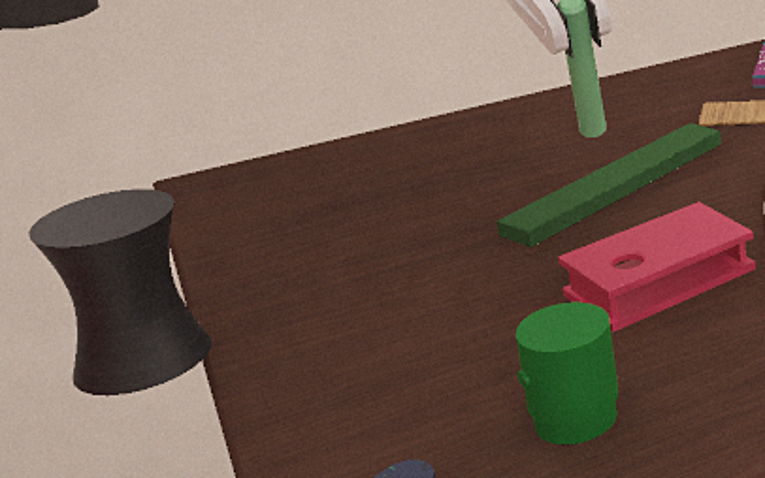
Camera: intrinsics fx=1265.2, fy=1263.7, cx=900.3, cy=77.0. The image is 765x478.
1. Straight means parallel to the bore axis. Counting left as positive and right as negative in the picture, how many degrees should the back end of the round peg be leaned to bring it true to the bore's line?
-2°

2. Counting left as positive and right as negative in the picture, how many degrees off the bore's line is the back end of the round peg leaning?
2°

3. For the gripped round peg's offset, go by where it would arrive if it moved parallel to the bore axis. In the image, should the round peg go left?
No

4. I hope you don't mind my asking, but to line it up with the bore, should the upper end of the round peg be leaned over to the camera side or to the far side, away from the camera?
Far side

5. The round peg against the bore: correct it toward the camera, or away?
toward the camera

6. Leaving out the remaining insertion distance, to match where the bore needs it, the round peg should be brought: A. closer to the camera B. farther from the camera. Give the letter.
A

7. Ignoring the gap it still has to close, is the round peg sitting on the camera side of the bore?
No
